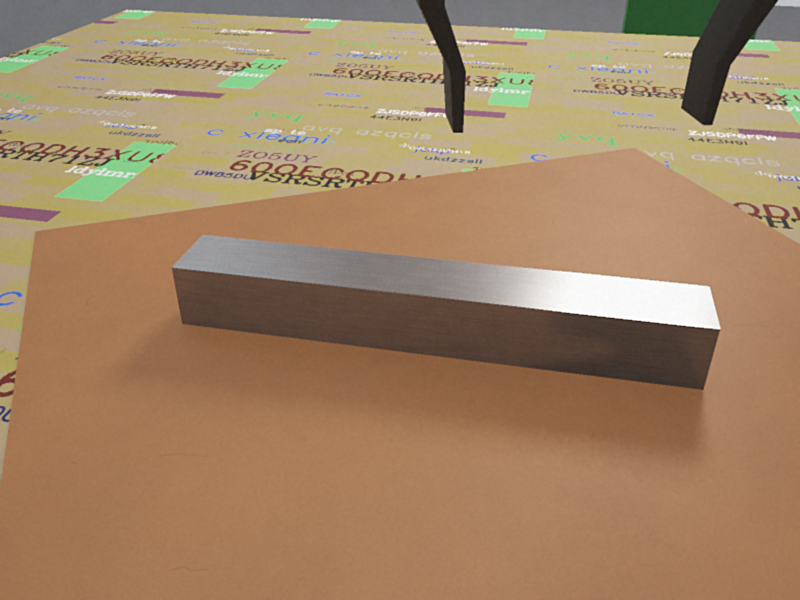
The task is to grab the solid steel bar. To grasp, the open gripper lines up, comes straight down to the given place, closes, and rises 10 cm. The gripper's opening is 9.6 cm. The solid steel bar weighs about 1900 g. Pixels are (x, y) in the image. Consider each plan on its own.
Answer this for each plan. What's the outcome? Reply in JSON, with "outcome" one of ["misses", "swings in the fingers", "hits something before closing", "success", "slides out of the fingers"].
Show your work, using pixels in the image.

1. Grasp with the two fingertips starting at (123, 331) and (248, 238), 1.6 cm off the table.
Way in: clear.
The fingers overlap it by 1.5 cm from their tips.
Width at the pads: 3.5 cm
Once gripped, the pads press on it about 5° from head-on.
Weight: about 1900 g
Center of mass: (433, 306), 11.5 cm horizontally from the middle of where it's gripped
That's more twist than the pads can resist.
Answer: {"outcome": "swings in the fingers"}

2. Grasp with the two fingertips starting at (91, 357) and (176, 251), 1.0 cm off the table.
Way in: clear.
Between the pads: nothing. They close 1.1 cm to the side of it.
Answer: {"outcome": "misses"}
